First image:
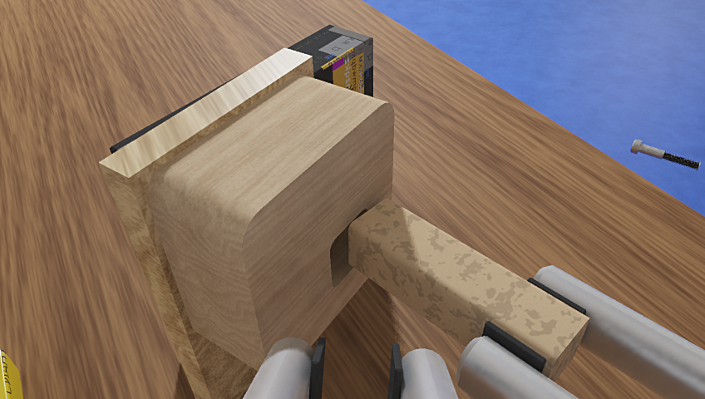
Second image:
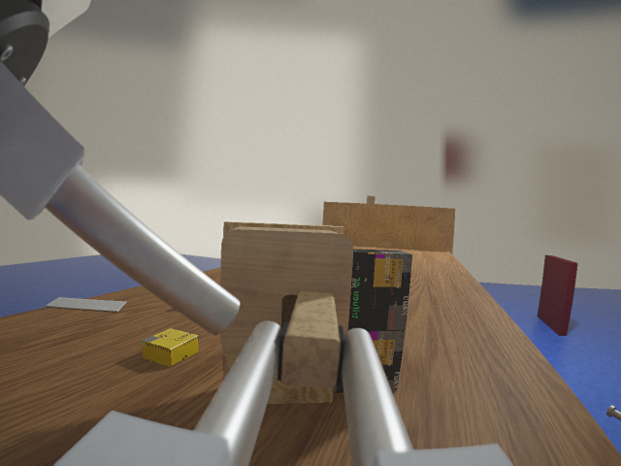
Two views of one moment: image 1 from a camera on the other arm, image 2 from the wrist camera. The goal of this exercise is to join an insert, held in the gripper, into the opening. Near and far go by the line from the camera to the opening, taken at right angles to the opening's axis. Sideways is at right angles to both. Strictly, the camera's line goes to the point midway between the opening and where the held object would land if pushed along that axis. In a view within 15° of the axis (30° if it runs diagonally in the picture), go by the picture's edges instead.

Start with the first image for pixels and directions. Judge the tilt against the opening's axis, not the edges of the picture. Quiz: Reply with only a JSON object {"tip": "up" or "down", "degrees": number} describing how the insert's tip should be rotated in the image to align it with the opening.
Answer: {"tip": "down", "degrees": 8}
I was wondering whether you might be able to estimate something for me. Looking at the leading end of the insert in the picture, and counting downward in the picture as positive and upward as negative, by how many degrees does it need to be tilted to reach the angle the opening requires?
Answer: +8°
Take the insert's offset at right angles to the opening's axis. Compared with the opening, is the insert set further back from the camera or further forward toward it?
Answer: Further back
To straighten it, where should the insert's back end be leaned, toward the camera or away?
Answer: It should be leaned away from the camera.
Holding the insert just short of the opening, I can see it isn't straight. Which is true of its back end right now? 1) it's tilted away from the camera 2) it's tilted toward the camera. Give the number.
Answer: 2
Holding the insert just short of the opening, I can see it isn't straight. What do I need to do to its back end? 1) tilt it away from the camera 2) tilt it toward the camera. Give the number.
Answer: 1
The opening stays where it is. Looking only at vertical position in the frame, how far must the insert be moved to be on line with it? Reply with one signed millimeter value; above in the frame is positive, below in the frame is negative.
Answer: -6.6 mm
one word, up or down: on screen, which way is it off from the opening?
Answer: up
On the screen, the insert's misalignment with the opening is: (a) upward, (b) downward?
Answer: (a) upward
